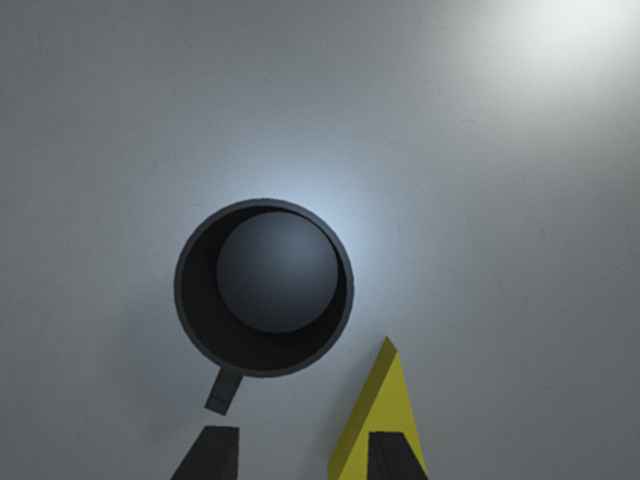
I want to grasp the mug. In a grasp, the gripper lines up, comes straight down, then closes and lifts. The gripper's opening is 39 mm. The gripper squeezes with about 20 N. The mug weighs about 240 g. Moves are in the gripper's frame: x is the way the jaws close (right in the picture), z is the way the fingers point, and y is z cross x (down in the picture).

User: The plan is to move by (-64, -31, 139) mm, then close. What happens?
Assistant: It's held firmly, and lifts cleanly.
